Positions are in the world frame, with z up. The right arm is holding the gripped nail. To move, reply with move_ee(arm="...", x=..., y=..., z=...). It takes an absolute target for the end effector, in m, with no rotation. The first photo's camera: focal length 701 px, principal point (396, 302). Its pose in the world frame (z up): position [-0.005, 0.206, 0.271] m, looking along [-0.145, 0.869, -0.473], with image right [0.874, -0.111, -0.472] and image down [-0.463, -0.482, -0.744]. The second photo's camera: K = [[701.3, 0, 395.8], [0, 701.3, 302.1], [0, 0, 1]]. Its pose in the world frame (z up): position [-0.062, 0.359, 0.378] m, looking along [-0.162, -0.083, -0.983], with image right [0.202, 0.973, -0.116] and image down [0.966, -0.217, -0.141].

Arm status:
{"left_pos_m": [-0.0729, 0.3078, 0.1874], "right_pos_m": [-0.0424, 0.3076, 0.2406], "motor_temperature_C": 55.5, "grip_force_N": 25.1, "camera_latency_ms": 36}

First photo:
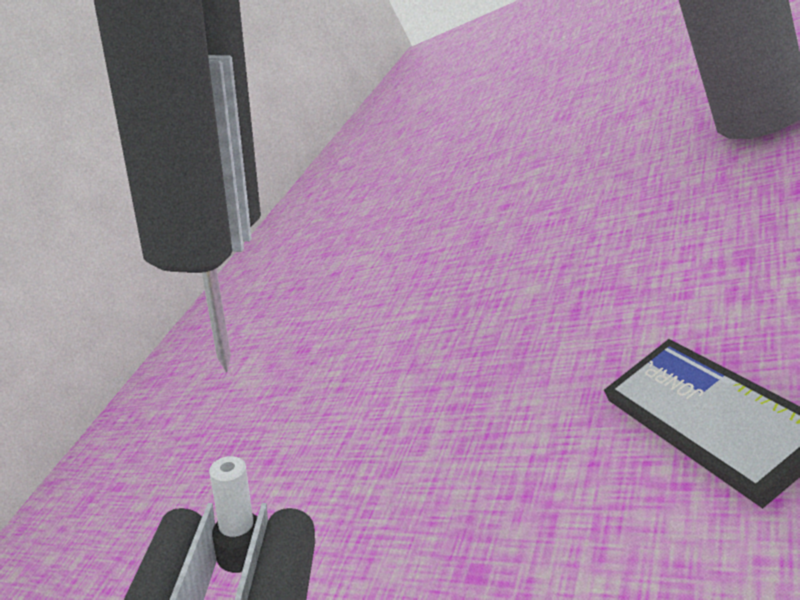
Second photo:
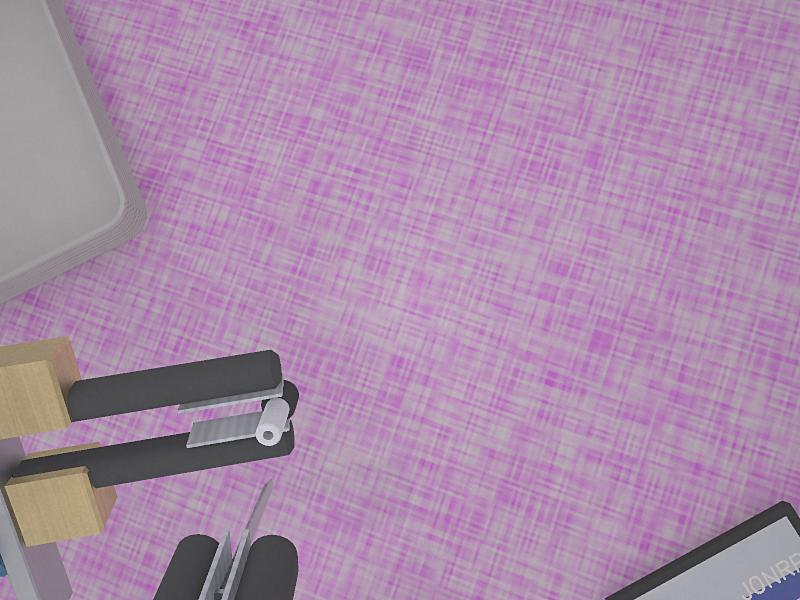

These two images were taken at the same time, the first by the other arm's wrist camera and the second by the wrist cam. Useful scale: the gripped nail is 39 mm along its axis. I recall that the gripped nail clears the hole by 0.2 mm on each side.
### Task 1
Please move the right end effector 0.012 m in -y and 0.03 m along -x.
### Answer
move_ee(arm="right", x=-0.0724, y=0.2956, z=0.2406)

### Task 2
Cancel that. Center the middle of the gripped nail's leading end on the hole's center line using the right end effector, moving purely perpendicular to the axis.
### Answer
move_ee(arm="right", x=-0.0438, y=0.3038, z=0.2414)
